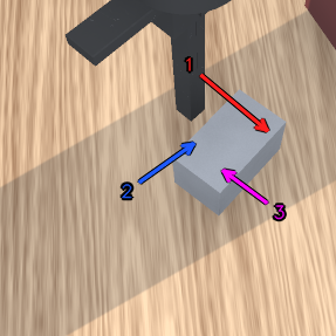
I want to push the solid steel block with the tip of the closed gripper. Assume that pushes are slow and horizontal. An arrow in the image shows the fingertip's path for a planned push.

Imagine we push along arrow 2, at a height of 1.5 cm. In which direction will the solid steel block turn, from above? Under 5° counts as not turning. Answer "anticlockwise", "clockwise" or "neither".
neither
